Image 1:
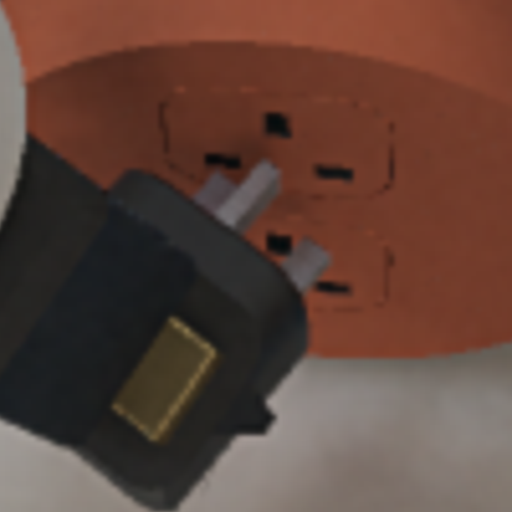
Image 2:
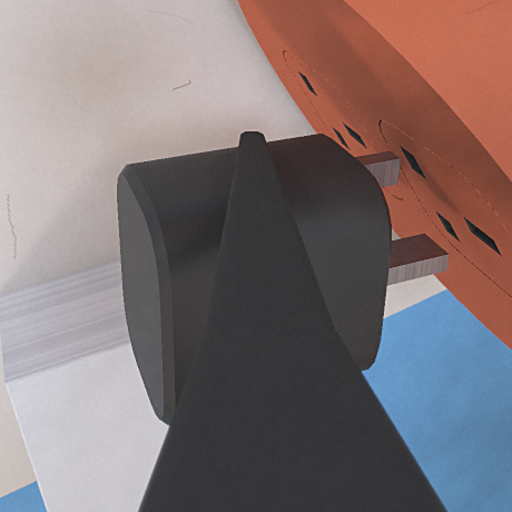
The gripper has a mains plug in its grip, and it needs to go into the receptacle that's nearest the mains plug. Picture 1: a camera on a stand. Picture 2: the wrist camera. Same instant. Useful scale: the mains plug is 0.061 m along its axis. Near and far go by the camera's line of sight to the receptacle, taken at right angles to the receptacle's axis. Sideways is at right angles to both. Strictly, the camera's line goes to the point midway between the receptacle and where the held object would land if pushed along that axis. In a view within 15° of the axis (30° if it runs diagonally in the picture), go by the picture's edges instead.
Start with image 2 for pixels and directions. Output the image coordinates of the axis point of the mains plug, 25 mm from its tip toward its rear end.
(310, 255)
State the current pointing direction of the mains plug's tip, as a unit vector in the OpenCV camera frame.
[0.94, -0.13, 0.32]
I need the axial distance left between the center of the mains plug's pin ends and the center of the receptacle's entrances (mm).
8.5 mm
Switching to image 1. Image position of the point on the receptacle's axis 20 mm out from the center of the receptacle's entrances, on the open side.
(268, 237)
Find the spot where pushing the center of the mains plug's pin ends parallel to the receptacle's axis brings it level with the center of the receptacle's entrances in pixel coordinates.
(277, 153)
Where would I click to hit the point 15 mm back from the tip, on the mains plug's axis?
(226, 247)
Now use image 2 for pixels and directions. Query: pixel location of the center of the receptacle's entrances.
(458, 217)
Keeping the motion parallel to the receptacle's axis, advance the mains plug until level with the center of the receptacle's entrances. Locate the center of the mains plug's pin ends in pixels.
(446, 208)
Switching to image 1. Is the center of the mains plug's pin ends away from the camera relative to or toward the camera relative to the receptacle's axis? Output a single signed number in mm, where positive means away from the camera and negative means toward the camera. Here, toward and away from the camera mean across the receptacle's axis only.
3.9
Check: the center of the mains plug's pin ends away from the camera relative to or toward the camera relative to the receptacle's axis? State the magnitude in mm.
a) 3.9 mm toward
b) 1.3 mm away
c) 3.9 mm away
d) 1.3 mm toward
c
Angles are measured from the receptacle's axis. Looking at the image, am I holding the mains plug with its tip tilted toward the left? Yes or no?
No
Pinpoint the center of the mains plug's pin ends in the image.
(273, 192)
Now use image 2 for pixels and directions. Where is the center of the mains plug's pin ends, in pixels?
(415, 232)
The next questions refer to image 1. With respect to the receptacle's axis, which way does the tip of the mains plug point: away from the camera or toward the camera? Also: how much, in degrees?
Toward, 1°
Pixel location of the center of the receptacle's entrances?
(277, 143)
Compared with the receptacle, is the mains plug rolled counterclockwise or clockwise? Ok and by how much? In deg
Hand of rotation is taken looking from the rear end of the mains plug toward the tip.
0°
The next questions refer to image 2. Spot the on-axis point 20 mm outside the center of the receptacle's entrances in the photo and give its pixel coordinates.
(383, 276)
